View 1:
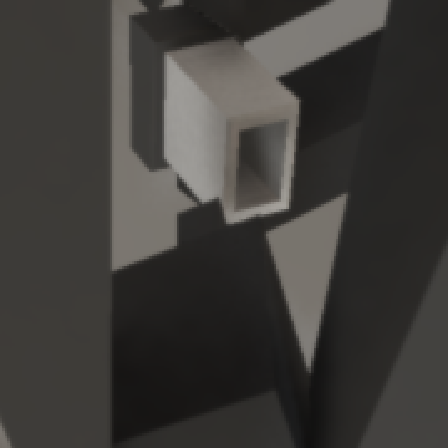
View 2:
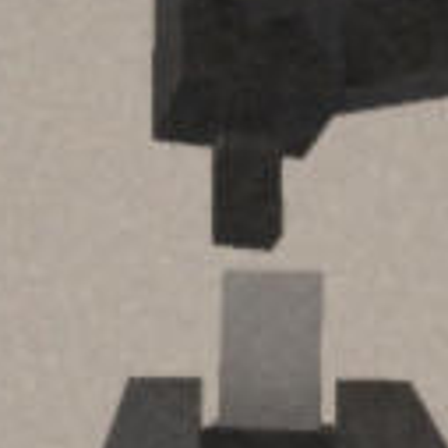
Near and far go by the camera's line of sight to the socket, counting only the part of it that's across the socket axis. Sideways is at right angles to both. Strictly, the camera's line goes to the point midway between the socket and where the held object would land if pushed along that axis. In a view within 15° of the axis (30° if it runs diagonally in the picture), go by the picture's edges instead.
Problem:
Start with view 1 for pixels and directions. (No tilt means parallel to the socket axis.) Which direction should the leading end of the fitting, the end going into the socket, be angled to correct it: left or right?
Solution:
left
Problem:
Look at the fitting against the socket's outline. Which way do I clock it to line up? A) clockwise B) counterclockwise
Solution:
A
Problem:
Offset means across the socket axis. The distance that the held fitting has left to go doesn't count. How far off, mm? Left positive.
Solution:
8 mm
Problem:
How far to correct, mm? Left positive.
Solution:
-8 mm
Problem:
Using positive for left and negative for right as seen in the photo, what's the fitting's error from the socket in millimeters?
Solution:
+8 mm
